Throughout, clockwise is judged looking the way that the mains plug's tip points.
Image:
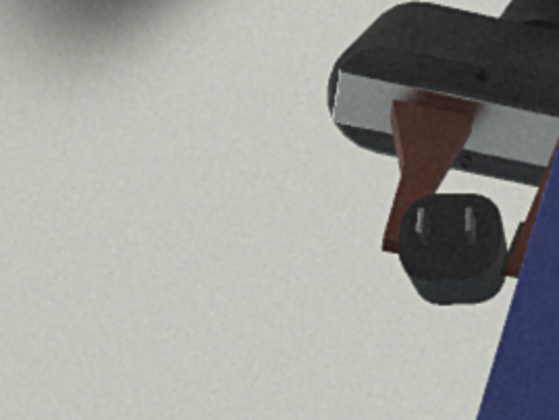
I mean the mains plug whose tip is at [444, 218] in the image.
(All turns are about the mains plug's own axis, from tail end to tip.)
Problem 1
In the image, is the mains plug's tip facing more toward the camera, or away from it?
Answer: Toward

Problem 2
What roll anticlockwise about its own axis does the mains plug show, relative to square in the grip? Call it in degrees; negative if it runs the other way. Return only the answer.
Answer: -13.0
